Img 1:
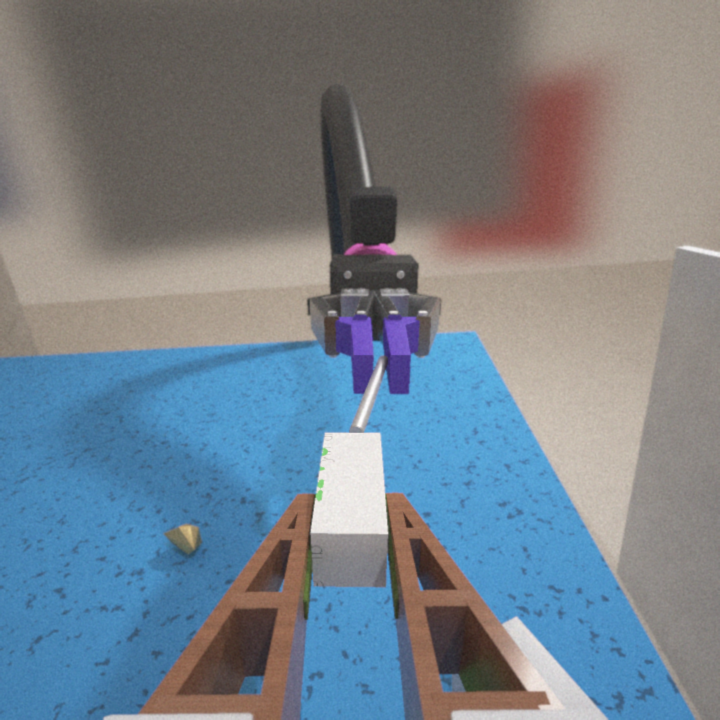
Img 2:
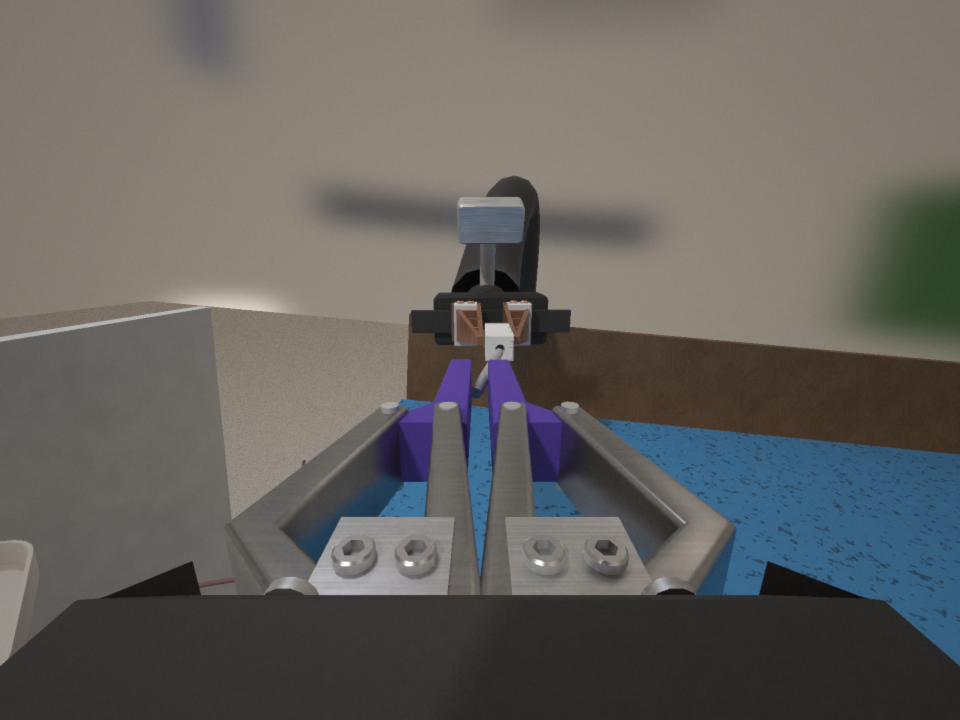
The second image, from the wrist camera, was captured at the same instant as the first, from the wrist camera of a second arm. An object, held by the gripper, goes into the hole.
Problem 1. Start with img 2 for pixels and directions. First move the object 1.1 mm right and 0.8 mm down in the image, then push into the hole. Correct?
Not yet. Tilt the object's tail end 10.5 deg right, pivoting on its tip. Then make that move, and guide it straight in.
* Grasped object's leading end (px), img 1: (356, 432)
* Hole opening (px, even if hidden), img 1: (351, 455)
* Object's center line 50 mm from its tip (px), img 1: (379, 371)
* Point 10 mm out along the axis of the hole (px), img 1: (352, 436)
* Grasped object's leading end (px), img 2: (499, 352)
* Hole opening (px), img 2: (500, 349)
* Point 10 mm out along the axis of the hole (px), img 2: (501, 353)
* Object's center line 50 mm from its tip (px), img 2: (482, 382)
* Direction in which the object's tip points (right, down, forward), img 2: [0.18, -0.25, 0.95]
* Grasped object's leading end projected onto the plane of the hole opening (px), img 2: (498, 347)
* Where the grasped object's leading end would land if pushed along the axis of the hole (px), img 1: (355, 453)
